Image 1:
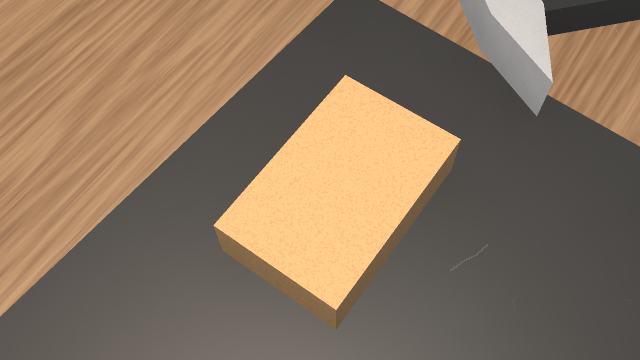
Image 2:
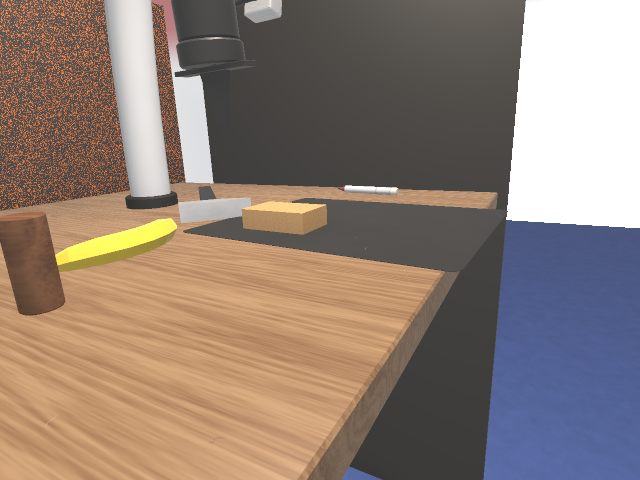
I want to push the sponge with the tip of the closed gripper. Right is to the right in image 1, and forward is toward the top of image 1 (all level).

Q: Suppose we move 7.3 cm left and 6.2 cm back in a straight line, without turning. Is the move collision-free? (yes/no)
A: yes
